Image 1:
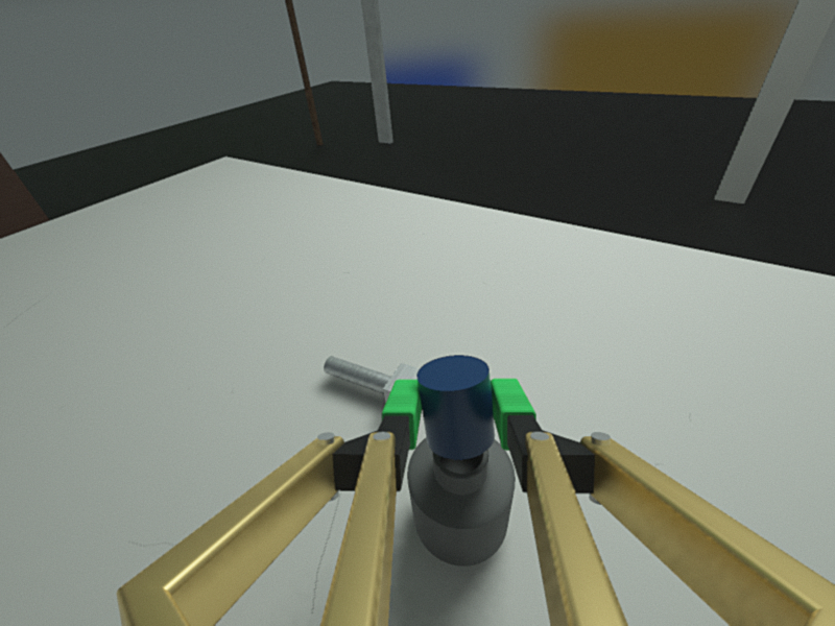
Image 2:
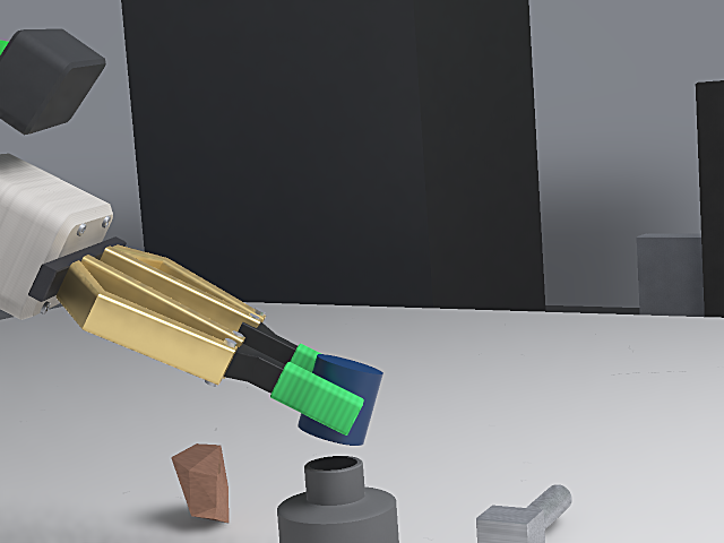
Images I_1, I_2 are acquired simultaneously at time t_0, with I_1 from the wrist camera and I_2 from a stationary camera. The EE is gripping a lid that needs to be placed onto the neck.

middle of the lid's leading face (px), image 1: (460,436)
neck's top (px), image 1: (460,451)
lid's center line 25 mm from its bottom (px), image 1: (453,379)
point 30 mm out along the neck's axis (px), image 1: (460,405)
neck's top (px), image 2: (333,463)
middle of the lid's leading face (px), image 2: (330,435)
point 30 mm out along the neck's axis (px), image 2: (327,387)
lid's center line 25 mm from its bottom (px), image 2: (347,372)
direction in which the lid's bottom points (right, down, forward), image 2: [-0.27, 0.96, 0.05]
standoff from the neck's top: 11 mm
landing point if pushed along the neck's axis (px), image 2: (332,463)
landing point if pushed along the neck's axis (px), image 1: (460,452)
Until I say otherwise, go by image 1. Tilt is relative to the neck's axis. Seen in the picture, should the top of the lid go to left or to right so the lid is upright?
right
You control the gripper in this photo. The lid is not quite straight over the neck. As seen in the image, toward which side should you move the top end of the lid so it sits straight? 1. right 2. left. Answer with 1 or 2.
1
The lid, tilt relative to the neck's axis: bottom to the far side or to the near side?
near side
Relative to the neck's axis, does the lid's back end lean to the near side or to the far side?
far side
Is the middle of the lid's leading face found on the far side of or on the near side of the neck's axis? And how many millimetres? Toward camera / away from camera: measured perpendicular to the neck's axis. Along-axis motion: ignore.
0 mm
